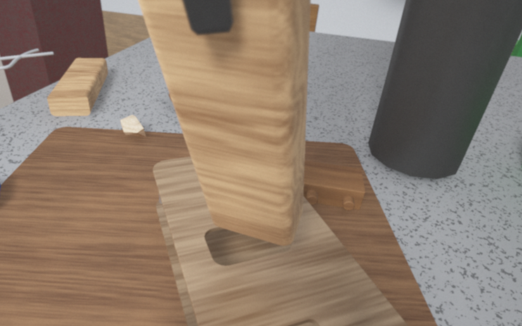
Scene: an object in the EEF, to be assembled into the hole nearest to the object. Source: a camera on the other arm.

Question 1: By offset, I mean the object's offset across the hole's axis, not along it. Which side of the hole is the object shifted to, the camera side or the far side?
The camera side, 11.5 mm.
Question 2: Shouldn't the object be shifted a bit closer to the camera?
No
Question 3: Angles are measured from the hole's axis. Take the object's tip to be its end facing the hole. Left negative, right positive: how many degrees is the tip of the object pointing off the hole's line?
8°
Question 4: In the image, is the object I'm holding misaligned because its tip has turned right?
Yes
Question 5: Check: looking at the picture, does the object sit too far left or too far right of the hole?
Too far right
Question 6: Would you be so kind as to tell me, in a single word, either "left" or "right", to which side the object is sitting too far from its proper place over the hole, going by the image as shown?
right
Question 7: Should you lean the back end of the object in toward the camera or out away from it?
away
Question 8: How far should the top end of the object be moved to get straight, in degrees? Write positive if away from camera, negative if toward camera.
+19°
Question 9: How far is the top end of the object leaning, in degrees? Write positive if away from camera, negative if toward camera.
-19°
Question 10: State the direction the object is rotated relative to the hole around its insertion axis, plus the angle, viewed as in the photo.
clockwise, 42°
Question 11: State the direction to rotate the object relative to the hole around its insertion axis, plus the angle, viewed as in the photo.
counterclockwise, 42°
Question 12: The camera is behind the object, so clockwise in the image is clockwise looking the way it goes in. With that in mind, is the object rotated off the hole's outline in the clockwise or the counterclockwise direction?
It's rotated off in the clockwise direction.
